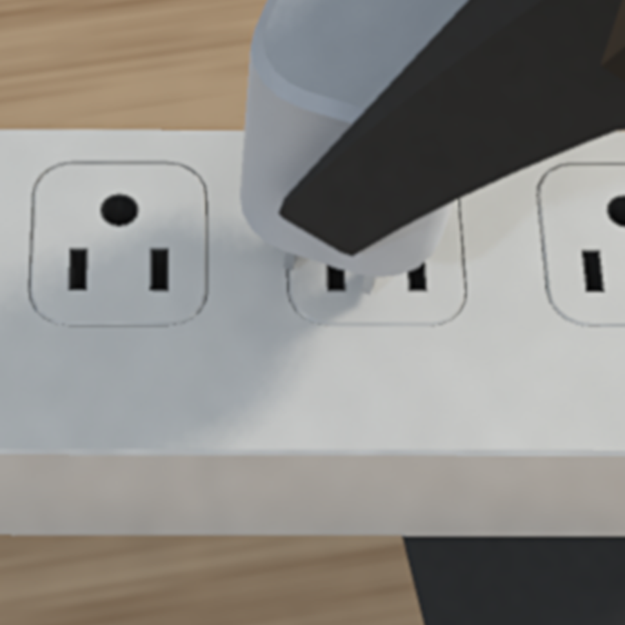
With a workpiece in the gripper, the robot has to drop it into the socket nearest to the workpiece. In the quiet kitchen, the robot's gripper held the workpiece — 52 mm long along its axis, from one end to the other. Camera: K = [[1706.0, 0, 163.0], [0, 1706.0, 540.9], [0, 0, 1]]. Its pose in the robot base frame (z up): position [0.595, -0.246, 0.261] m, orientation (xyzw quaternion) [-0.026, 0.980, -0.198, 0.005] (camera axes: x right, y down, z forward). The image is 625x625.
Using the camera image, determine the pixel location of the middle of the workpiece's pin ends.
(343, 240)
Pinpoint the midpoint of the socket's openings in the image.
(374, 242)
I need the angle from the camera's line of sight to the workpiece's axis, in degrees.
33°
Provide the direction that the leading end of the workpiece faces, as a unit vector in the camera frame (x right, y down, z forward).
[0.00, 0.39, 0.92]
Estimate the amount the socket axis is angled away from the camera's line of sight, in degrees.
33°
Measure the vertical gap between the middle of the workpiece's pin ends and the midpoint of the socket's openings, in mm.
1.2 mm
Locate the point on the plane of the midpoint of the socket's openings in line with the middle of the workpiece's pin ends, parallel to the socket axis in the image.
(342, 244)
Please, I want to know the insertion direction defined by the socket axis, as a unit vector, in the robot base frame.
[0.00, 0.00, -1.00]
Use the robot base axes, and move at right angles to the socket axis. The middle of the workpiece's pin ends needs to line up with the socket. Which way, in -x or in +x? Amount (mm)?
-x, 5.1 mm
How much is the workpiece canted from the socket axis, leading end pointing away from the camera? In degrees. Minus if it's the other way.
0
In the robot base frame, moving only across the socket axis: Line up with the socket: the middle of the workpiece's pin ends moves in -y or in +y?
-y
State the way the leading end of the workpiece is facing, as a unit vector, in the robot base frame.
[0.00, 0.00, -1.00]
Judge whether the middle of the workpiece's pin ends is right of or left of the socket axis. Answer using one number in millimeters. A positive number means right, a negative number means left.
-4.9
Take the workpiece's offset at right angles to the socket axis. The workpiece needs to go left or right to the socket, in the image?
Right
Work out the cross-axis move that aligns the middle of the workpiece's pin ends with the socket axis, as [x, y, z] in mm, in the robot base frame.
[-5.1, -0.6, 0.0]
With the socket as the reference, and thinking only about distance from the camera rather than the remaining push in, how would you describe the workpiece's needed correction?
Further from the camera
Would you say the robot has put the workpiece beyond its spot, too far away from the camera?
No
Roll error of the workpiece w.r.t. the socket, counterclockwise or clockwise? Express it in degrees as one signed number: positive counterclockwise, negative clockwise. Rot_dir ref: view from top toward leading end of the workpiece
-20
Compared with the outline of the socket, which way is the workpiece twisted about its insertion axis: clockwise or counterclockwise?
It's twisted clockwise.
